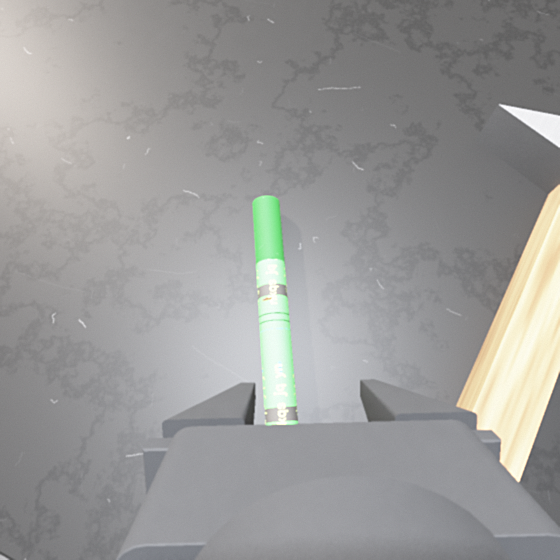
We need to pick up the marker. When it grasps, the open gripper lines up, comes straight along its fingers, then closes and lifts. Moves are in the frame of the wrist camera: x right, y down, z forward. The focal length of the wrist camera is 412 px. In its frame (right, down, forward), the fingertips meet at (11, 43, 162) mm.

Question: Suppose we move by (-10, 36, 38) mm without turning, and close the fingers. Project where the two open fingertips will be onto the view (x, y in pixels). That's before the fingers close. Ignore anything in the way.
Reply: (239, 442) and (323, 440)

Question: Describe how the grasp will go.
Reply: It's held firmly, and lifts cleanly.
